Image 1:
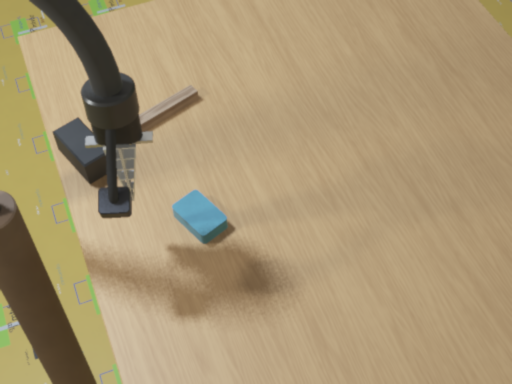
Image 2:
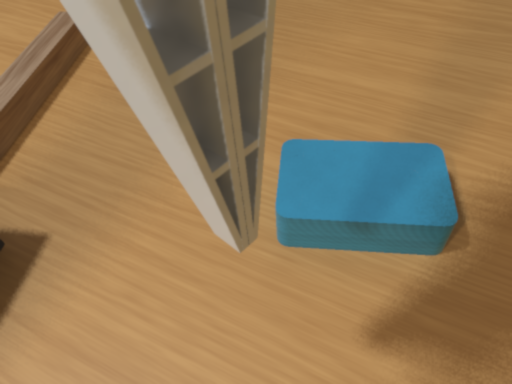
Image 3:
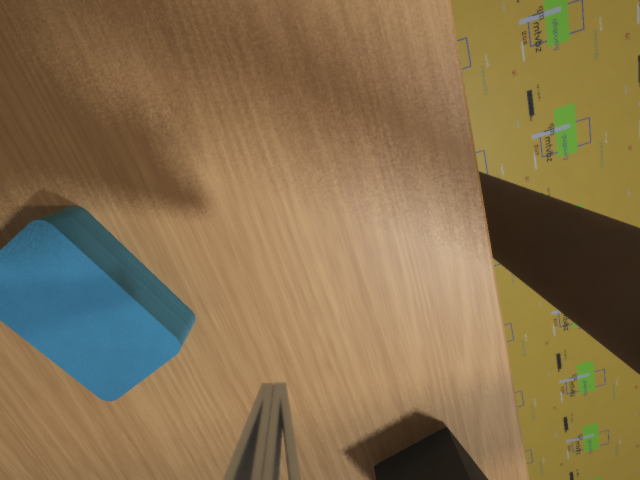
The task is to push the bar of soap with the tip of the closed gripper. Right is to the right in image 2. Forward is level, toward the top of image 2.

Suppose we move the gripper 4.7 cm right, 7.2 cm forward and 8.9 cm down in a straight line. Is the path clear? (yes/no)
no
